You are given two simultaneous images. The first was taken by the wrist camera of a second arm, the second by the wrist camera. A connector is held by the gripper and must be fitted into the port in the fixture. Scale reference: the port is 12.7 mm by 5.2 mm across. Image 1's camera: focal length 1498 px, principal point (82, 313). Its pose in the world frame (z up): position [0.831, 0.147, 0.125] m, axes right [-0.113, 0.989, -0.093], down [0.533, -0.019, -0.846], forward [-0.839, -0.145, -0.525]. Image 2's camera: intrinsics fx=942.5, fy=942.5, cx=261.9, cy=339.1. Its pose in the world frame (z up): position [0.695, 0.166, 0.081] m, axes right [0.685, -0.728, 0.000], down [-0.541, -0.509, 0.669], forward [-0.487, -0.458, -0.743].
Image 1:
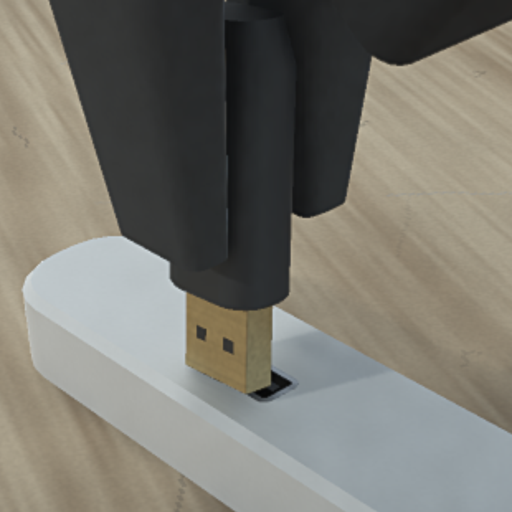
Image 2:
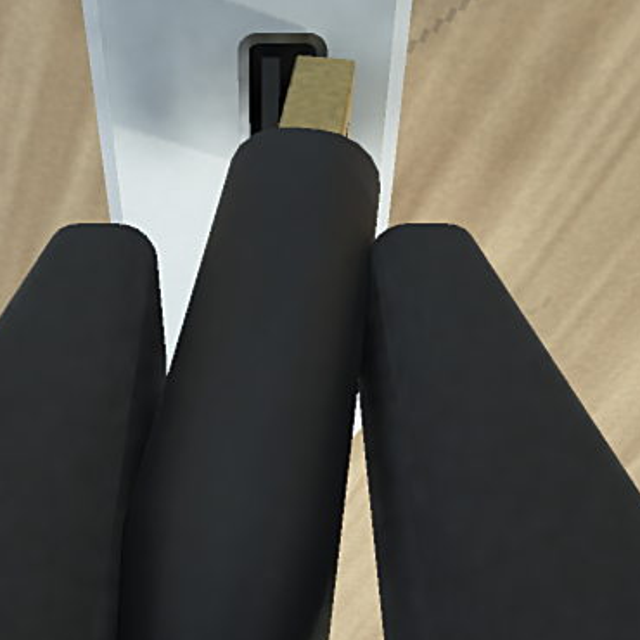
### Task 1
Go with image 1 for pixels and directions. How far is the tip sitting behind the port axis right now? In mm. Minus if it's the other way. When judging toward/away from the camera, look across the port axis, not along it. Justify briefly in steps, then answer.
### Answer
Image 1: tip at (227, 375), port at (246, 371)
Image 2: tip at (322, 123), port at (281, 118)
Let g be the gap along the axis, d the offset away from image 1's camera, and s the offset to the right in image 1
s ≈ -2.4 mm
In image 1 it looks -0.4 mm out along the axis: 0.83 g + 0.56 d = -0.4
In image 2 it looks 3.3 mm across the axis (right is positive): -0.68 d - 0.74 s = 3.3
Solving: g = 1.0 mm, d = -2.2 mm
Answer: -2.2

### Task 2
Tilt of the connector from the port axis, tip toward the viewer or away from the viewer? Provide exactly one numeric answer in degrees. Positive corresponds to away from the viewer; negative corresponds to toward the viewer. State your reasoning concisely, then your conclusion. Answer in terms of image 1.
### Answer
Tip at (227, 375)
30 mm back along its center line: (230, 151)
If it were straight, that would be at (216, 167)
The difference has a component of 19.1 px away from the viewer
At about 3.69 px/mm, that's 19.1 / 3.69 = 5.2 mm
Its rear end leans asin(5.2 / 30) = 10° that way, so its tip points toward the viewer
Answer: -10

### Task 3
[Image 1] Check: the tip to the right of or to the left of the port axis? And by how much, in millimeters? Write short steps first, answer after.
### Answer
Tip at (227, 375), port at (246, 371)
Gap along the axis ≈ 1.0 mm
Pushed straight in, it lands at (227, 382)
Its miss has a component of 18.8 px to the left
Scale that way ≈ 7.71 px/mm
Offset = 18.8 / 7.71 = 2.4 mm
Answer: left, 2.4 mm
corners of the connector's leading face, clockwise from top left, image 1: (184, 365), (210, 356), (272, 386), (245, 395)
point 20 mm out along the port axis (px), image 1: (240, 238)
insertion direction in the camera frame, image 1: [0.09, 0.85, 0.52]
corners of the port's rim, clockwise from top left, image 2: (248, 43), (316, 43), (311, 185), (250, 185)
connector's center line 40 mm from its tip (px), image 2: (234, 574)
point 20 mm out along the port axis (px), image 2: (286, 272)
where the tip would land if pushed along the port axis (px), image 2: (322, 117)

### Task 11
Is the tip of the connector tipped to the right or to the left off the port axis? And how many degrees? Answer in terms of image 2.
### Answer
right, 9 degrees
